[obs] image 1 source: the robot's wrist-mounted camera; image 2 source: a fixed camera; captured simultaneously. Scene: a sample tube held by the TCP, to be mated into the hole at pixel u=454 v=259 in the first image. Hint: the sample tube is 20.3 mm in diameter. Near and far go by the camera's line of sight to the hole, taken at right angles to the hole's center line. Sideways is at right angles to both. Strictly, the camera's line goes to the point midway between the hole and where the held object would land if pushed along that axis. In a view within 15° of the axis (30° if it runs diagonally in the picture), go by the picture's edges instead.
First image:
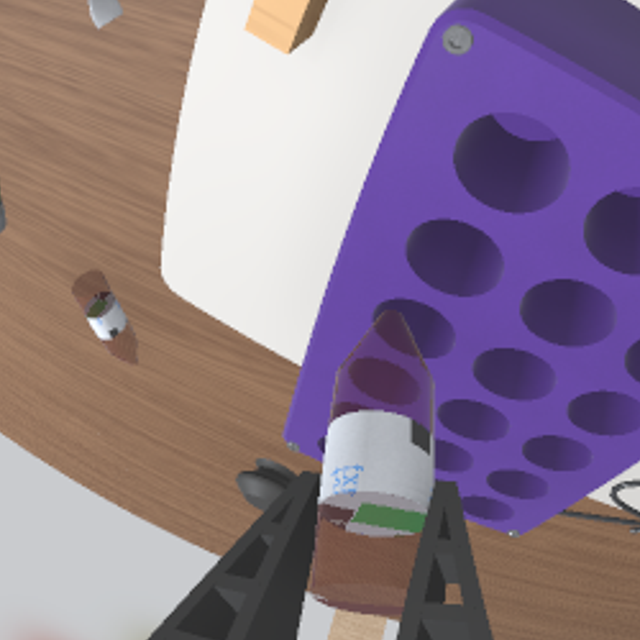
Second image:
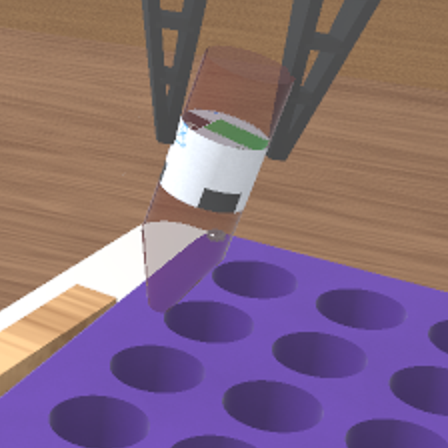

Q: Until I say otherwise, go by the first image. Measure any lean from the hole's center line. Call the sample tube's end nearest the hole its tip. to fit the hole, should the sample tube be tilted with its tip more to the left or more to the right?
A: right
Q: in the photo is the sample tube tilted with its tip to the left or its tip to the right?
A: left
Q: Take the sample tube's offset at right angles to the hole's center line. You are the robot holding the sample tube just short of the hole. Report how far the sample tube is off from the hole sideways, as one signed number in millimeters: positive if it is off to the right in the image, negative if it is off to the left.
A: -7.8 mm
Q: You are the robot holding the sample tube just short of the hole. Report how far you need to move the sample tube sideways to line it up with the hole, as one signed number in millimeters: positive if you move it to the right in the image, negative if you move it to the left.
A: +7.8 mm
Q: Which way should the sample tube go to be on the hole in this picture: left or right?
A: right
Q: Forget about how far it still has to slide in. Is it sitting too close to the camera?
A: No
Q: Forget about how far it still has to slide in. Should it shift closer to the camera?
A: Yes
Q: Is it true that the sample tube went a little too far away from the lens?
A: Yes
